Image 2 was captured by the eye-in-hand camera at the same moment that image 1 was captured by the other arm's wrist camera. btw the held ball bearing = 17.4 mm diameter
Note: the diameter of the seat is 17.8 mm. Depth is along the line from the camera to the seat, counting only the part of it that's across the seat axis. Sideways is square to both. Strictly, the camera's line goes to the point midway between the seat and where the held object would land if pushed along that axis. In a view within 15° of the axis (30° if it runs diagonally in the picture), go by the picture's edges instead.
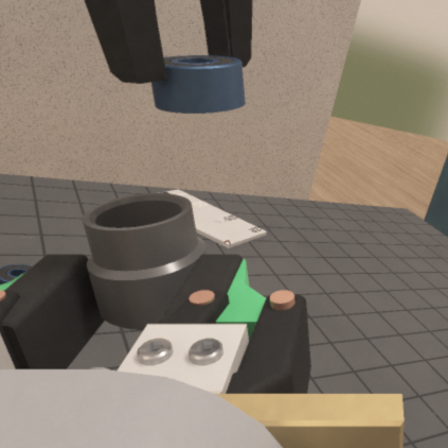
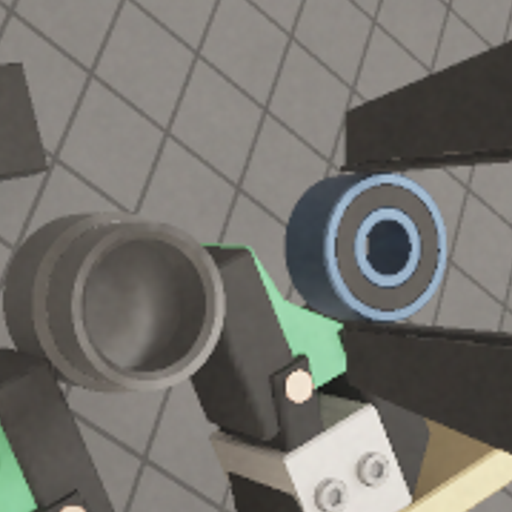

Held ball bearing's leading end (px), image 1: (201, 104)
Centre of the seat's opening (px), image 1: (138, 210)
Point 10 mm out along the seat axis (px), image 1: (129, 165)
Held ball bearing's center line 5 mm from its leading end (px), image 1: (197, 77)
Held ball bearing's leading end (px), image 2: (345, 246)
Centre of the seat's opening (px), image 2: (149, 305)
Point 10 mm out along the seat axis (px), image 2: (184, 308)
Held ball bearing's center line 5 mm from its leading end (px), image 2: (371, 247)
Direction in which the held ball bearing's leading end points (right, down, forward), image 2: [-0.39, 0.02, 0.92]
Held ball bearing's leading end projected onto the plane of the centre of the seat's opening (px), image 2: (250, 246)
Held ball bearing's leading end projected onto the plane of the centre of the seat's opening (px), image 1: (216, 209)

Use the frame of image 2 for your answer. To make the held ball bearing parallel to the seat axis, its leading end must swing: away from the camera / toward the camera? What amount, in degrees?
Away, 2°

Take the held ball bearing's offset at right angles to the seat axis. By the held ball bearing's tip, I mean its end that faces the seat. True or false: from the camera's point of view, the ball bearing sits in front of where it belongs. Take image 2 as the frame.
False

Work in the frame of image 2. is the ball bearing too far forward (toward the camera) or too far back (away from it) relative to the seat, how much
too far back, 15 mm

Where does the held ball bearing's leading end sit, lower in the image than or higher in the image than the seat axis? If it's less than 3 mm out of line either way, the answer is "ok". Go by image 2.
Higher

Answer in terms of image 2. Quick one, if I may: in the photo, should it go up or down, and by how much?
Down, 9 mm

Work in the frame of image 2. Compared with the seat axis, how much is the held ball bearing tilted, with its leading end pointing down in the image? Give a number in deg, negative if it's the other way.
-1

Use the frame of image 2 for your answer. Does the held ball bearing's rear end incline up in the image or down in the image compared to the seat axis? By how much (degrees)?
Down, 1°
